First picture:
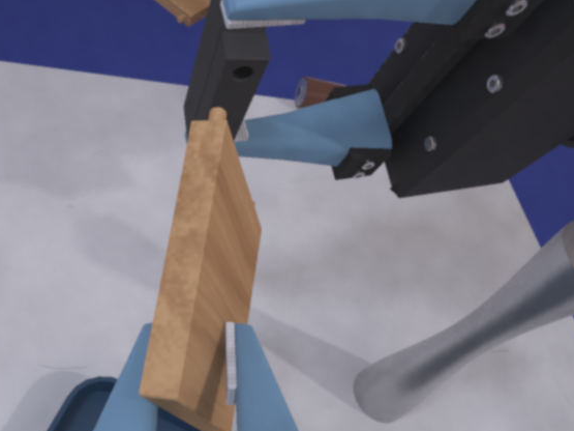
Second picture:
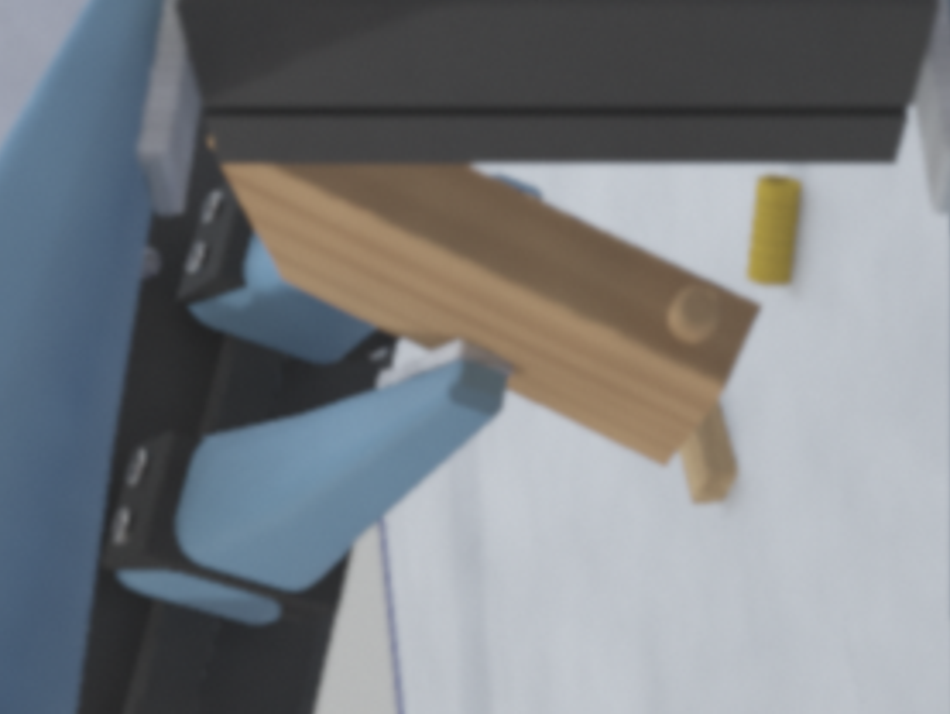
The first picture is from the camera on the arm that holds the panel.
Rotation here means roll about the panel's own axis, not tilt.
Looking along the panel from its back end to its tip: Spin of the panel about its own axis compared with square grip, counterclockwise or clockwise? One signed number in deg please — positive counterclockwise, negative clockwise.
+15
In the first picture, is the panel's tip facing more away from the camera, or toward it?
Away
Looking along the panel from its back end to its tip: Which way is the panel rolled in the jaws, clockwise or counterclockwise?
Counterclockwise
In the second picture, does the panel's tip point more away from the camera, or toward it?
Toward
